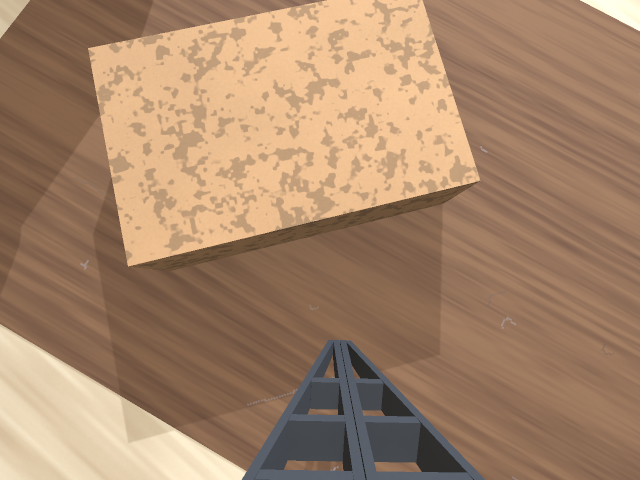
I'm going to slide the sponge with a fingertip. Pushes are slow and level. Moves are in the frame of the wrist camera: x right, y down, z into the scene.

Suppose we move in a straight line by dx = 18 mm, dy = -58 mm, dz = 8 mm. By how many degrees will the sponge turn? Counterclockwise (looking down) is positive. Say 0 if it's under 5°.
17
